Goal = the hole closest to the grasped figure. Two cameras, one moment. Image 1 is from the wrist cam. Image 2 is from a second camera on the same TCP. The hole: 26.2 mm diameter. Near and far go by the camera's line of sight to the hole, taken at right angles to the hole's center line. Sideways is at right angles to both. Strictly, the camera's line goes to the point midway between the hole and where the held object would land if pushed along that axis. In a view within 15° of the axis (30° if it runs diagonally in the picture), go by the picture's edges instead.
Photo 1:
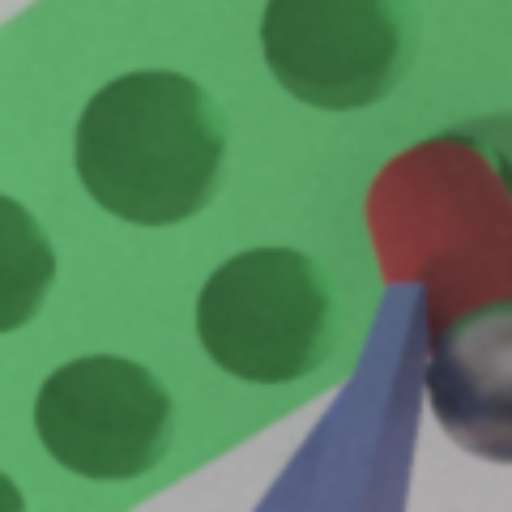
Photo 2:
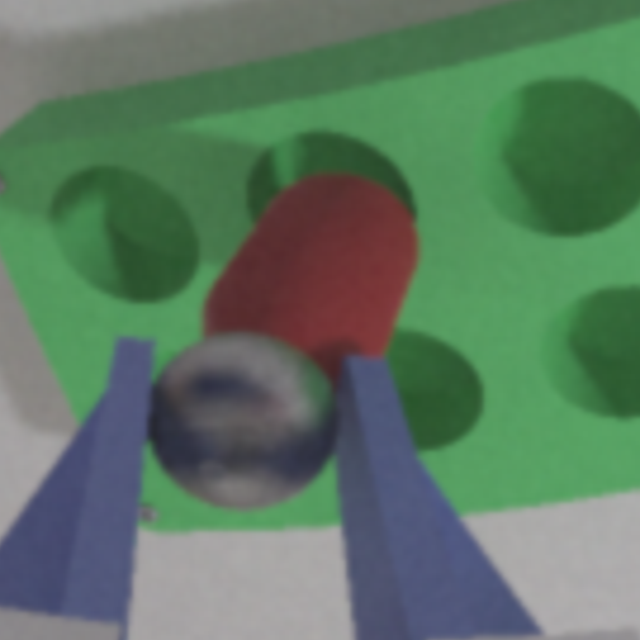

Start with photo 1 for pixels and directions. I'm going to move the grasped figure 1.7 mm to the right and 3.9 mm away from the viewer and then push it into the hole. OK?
No. Tilt the grasped figure's tail end 4 deg to the right and 5 deg toward the viewer, pivoting on its leading end. Then make that move, and slide it straight in.
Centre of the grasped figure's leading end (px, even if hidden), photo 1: (434, 205)
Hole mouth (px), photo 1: (448, 208)
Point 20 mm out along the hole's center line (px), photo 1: (476, 253)
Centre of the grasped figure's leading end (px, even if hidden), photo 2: (340, 242)
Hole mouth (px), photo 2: (329, 207)
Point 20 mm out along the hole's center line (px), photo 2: (291, 274)
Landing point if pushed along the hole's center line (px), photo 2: (348, 227)
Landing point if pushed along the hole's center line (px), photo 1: (428, 195)
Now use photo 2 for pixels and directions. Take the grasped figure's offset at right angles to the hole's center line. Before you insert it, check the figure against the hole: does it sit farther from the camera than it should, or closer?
Farther
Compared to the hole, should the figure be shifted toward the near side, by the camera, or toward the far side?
Toward the near side, 1.7 mm.
